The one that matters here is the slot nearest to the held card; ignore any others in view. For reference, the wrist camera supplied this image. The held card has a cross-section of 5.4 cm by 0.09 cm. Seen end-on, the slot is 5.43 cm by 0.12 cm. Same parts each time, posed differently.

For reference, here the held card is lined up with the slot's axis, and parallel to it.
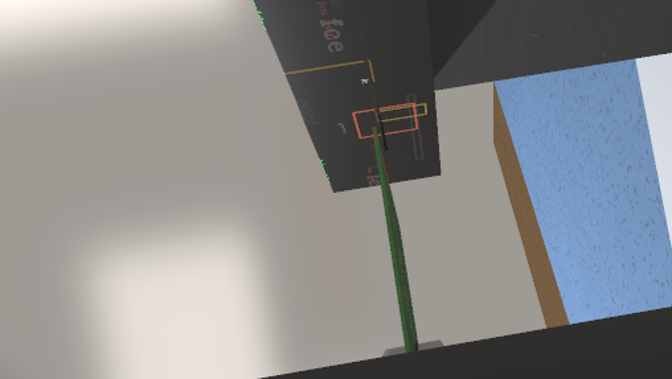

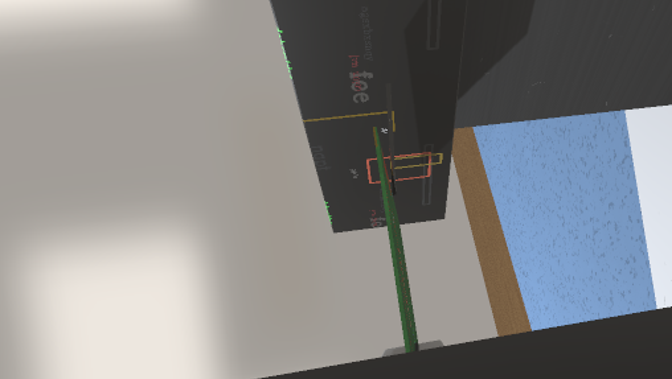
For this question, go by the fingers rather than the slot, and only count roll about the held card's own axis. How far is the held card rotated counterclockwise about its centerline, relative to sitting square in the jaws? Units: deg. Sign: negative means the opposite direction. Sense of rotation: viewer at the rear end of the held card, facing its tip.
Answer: 0.0
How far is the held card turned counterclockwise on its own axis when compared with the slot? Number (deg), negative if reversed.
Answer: 4.9
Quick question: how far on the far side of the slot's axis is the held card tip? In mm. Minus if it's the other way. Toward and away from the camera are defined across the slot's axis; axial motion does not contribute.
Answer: -0.4
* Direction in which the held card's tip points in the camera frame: [-0.17, -0.92, 0.36]

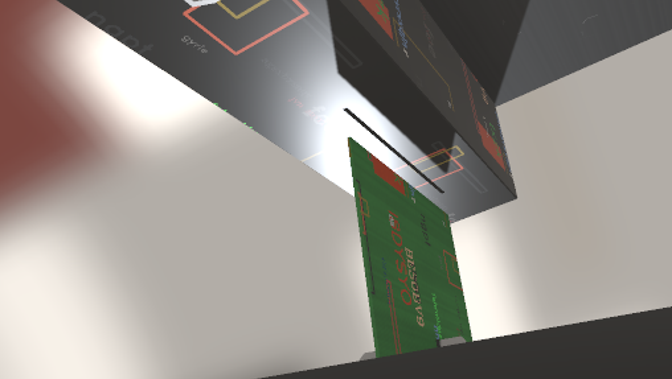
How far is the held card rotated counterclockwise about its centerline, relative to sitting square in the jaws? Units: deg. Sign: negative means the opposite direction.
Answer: 24.4
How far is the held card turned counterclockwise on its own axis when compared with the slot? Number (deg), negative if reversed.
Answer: 0.0
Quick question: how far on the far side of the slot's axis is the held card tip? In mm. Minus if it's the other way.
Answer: 0.1
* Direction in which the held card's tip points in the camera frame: [-0.17, -0.92, 0.36]

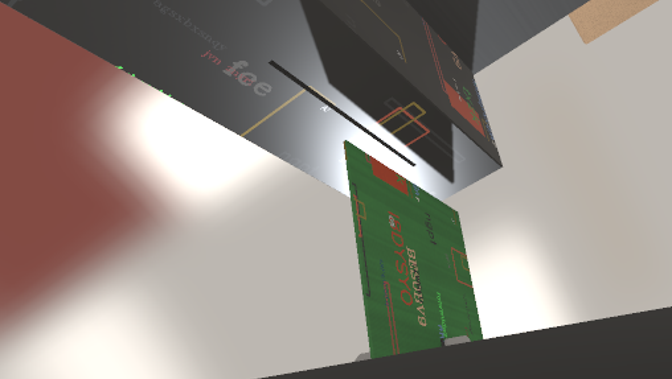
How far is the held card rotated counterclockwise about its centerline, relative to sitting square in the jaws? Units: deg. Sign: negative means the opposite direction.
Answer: 29.5
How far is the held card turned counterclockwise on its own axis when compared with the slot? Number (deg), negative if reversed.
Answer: -0.5
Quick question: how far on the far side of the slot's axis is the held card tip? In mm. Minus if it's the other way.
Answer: 20.7
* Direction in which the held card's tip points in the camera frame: [-0.17, -0.92, 0.36]

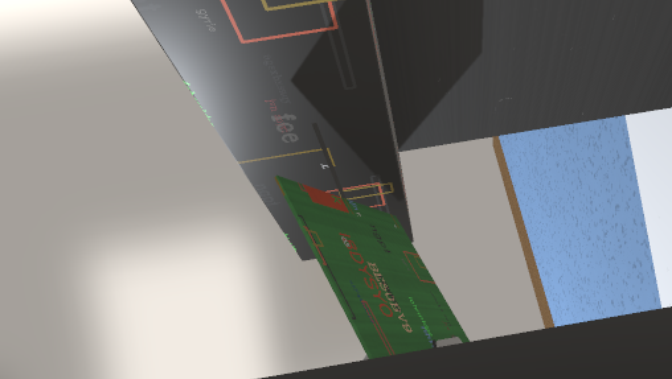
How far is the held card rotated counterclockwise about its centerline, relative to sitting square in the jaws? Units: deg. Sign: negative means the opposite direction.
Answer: 28.3
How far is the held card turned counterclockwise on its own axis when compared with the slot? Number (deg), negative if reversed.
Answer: 28.5
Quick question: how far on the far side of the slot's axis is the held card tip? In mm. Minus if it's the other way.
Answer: -2.6
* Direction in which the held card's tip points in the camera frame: [-0.49, -0.81, 0.32]

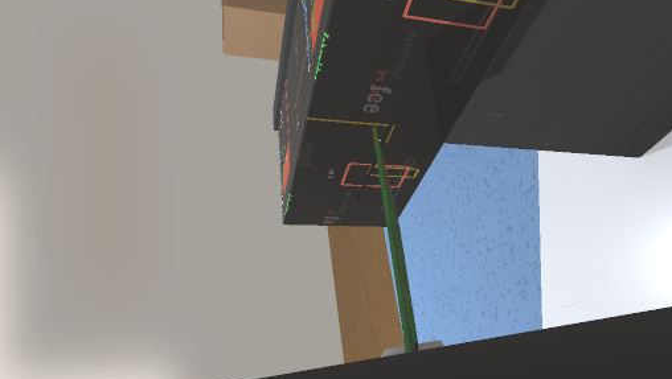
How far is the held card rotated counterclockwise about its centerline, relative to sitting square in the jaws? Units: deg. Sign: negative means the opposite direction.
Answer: 0.0
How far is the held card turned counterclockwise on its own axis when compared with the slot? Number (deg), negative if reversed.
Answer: 21.0
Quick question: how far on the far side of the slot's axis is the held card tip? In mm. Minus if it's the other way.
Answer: -6.9
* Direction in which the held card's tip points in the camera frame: [-0.17, -0.92, 0.36]
